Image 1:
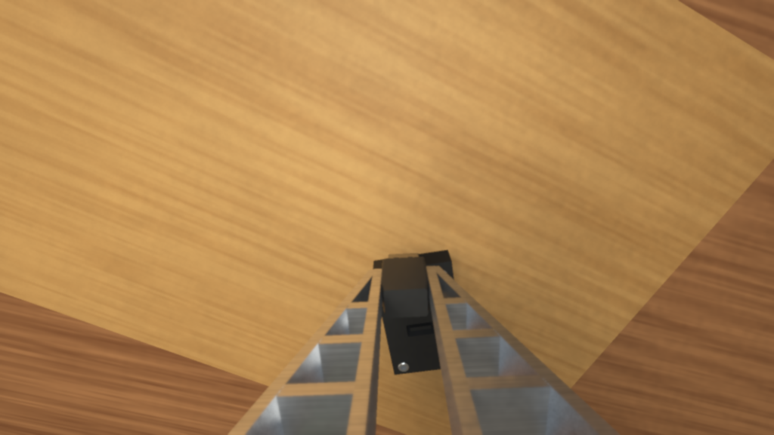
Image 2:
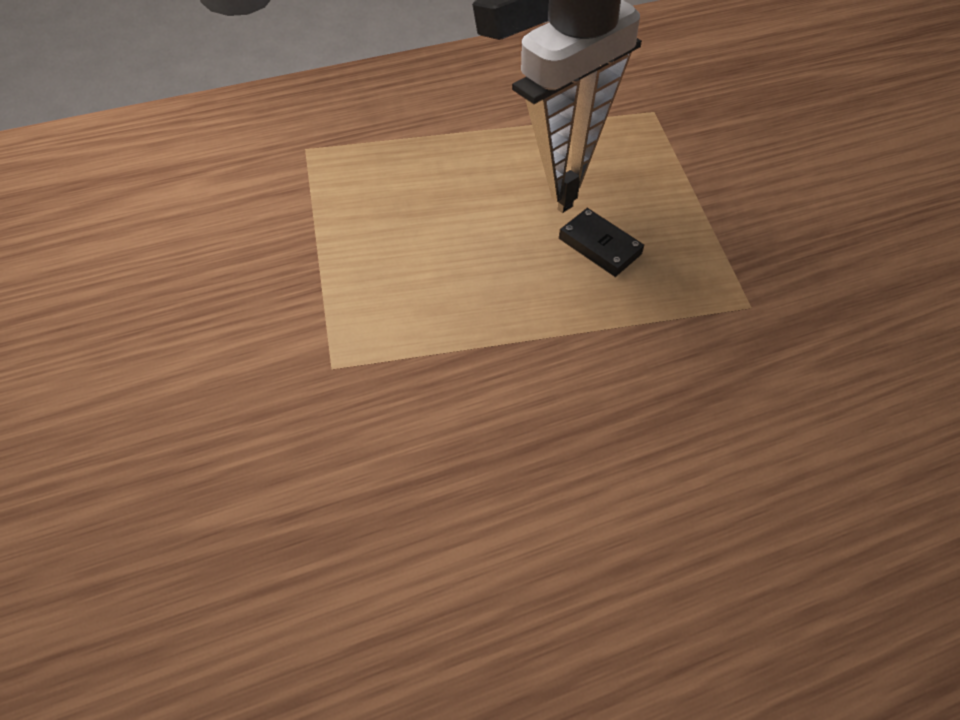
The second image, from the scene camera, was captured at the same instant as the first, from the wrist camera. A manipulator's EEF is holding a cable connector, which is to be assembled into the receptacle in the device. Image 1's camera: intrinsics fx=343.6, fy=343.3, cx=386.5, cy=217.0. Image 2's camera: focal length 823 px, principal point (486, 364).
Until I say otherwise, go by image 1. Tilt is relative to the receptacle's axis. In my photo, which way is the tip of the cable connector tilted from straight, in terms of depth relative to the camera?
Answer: Away from the camera
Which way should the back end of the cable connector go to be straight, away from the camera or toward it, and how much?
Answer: Away from the camera, 3 degrees.
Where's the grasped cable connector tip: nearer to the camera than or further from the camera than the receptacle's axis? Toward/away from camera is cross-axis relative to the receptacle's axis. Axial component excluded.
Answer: nearer
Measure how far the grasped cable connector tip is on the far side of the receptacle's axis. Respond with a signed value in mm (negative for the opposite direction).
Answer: -41.5
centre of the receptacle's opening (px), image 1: (420, 329)
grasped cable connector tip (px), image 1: (403, 260)
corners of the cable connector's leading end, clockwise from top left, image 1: (387, 254), (418, 252), (418, 266), (388, 267)
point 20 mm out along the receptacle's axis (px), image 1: (424, 360)
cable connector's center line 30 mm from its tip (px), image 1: (405, 298)
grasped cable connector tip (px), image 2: (565, 208)
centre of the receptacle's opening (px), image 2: (605, 239)
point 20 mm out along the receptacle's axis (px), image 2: (609, 222)
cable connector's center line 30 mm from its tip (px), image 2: (568, 179)
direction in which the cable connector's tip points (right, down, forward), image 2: [0.00, 0.61, 0.80]
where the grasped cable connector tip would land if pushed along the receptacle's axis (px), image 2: (564, 214)
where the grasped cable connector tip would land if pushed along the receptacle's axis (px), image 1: (403, 252)
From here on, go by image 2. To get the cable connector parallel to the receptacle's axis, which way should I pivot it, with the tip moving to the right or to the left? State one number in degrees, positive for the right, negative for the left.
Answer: -2
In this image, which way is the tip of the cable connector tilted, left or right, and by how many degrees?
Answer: Right, 2 degrees
